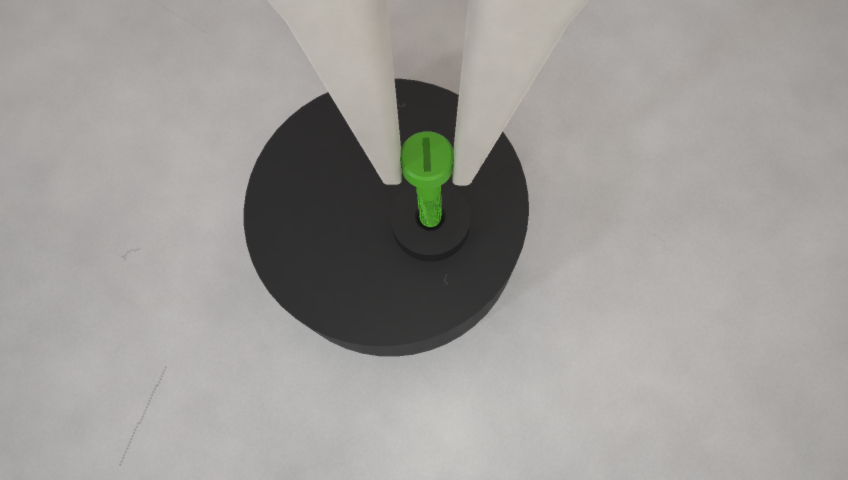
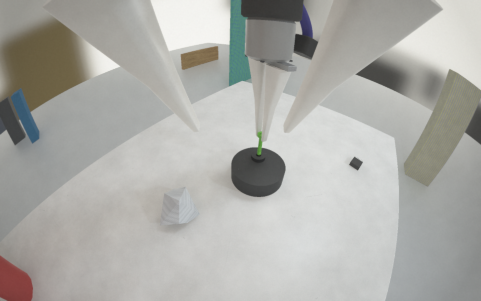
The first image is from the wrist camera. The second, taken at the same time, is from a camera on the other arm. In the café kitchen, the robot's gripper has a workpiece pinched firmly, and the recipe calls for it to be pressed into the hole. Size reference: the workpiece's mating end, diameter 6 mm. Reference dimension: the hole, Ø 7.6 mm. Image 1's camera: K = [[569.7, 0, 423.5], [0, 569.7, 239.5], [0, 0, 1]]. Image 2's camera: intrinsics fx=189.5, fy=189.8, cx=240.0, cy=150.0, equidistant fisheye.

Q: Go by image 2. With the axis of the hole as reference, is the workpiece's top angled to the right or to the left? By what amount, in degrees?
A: 0°
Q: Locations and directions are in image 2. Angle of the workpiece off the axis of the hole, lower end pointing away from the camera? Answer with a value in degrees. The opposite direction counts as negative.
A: 0
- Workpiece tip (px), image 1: (430, 217)
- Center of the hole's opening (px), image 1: (430, 216)
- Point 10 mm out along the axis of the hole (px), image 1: (429, 203)
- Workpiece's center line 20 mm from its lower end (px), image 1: (428, 188)
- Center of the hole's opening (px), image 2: (258, 154)
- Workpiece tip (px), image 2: (259, 154)
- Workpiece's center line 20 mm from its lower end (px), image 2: (260, 143)
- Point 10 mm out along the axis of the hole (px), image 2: (259, 149)
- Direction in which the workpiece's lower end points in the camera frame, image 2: [-0.04, 0.76, 0.65]
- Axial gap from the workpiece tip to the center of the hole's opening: 1 mm
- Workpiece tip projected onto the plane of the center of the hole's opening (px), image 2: (258, 154)
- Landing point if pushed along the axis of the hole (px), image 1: (430, 218)
